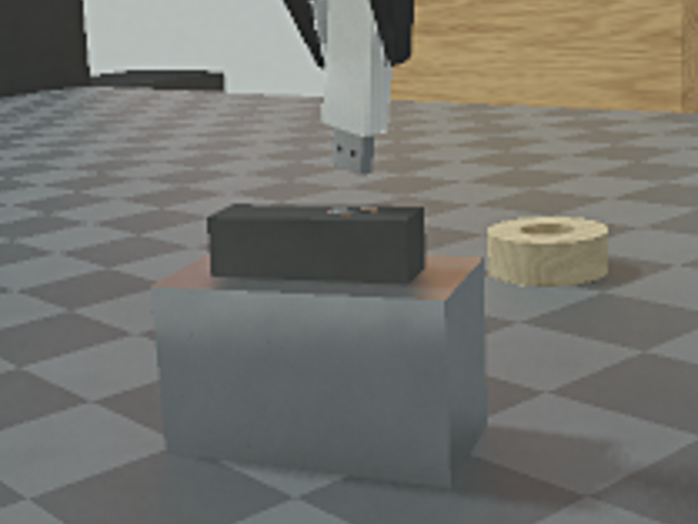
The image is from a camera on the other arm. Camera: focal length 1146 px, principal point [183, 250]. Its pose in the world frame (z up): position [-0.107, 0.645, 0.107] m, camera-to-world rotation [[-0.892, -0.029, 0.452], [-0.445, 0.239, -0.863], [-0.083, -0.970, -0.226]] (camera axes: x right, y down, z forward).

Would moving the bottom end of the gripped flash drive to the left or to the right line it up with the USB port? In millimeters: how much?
0 mm
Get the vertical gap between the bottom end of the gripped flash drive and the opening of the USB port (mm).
11
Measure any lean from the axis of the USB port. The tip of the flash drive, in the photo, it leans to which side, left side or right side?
left
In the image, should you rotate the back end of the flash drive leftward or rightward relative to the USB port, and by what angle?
Leftward, 6°
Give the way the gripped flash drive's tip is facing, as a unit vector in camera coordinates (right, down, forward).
[-0.01, 0.93, 0.38]
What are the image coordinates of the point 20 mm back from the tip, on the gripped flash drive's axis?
[356, 99]
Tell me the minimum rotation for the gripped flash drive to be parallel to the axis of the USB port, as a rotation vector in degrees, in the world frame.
[6, 9, 0]
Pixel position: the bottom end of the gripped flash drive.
[351, 169]
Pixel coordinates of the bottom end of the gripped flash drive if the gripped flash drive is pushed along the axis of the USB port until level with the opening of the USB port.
[353, 208]
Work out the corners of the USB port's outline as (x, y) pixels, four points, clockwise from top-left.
[327, 213], [333, 209], [377, 209], [371, 213]
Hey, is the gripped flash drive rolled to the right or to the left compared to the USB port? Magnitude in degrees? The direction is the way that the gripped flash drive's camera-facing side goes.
Unclear from this view: probably between 39° left and 3° left. A closer look or another angle would help.
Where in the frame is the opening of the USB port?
[352, 211]
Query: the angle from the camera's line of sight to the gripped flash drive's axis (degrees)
72
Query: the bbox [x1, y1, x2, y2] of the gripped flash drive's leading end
[331, 162, 372, 176]
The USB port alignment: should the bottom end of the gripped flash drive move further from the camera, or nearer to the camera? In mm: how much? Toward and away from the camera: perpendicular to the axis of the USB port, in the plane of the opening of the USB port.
Hard to tell from this view: probably between 15 mm nearer and 4 mm further. A closer look or another angle would help.
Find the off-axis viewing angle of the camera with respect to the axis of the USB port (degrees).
78
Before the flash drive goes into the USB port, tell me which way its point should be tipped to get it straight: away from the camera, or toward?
Toward
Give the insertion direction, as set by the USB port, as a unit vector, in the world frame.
[0.00, 0.00, -1.00]
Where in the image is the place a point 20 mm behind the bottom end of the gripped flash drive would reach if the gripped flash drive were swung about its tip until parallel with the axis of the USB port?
[348, 97]
